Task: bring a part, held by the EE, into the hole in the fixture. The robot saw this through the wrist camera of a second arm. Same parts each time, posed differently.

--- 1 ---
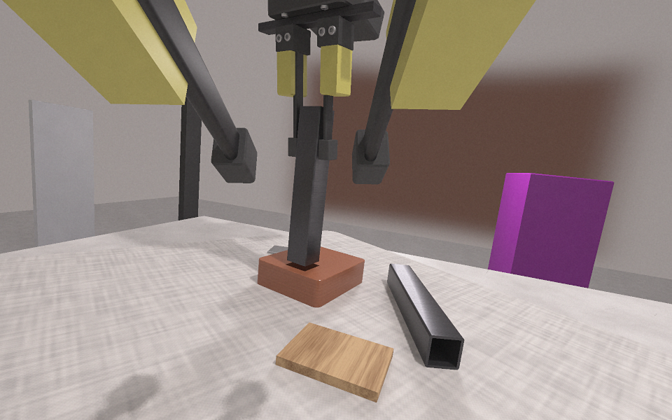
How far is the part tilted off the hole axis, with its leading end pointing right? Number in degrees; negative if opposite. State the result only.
0

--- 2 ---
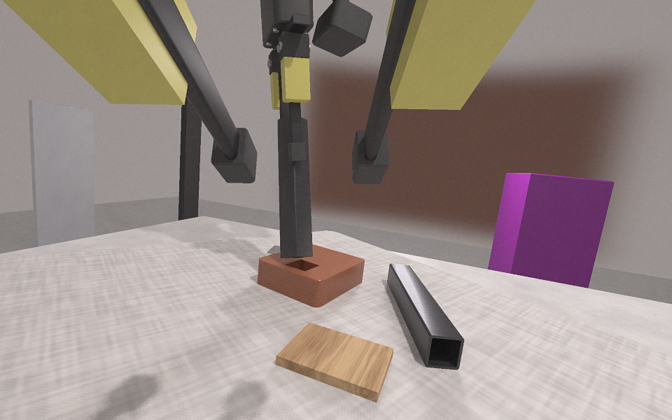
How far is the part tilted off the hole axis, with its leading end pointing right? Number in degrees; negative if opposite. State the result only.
7

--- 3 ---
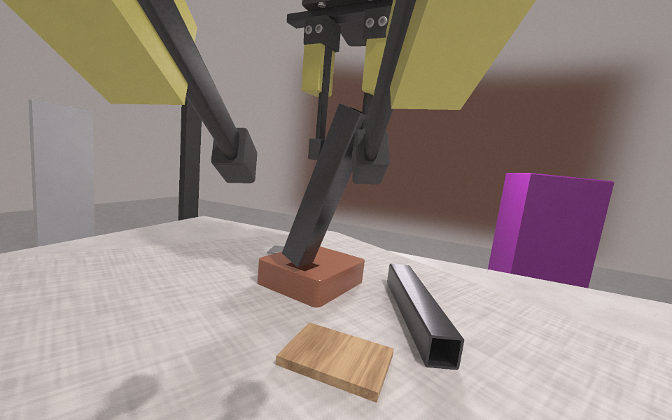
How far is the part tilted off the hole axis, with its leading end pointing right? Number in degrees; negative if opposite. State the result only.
-15

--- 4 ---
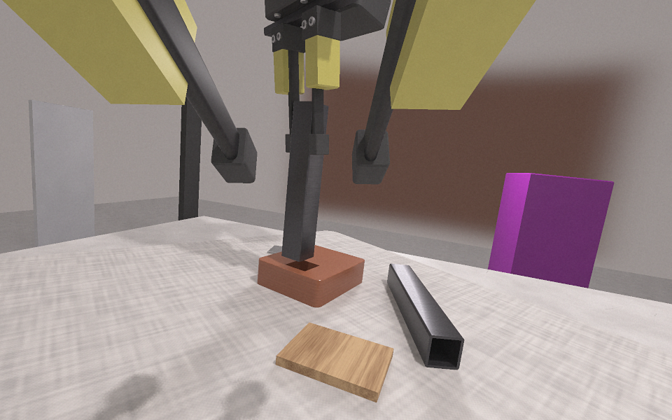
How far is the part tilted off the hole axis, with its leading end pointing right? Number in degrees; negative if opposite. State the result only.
0

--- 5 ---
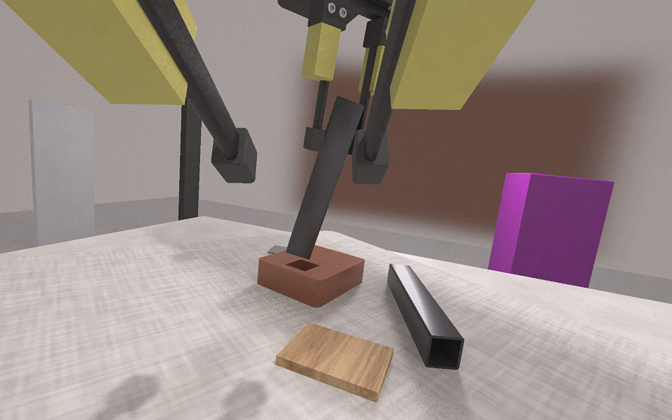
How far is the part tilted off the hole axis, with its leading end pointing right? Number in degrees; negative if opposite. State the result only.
-12

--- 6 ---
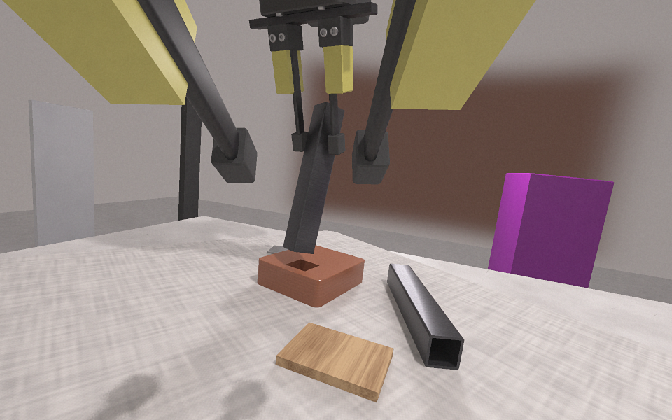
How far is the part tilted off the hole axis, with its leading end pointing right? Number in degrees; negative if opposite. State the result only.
-7
